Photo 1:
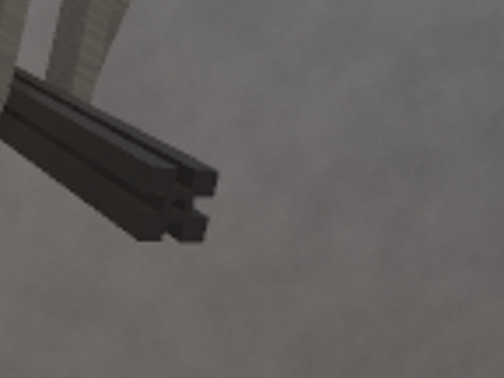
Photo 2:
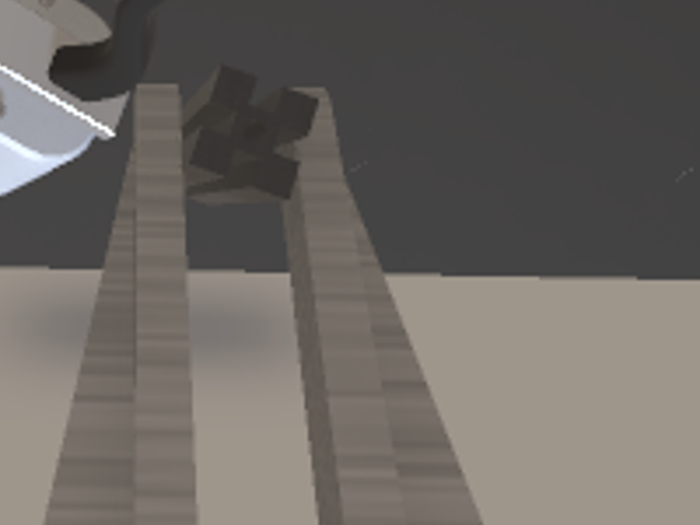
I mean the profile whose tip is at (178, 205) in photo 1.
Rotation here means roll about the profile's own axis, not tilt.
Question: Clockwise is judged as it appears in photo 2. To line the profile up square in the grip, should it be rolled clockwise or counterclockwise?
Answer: counterclockwise
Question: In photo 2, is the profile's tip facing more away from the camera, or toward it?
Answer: away
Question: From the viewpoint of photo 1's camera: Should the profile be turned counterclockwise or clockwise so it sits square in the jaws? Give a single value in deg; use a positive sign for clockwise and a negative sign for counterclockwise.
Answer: 18.6
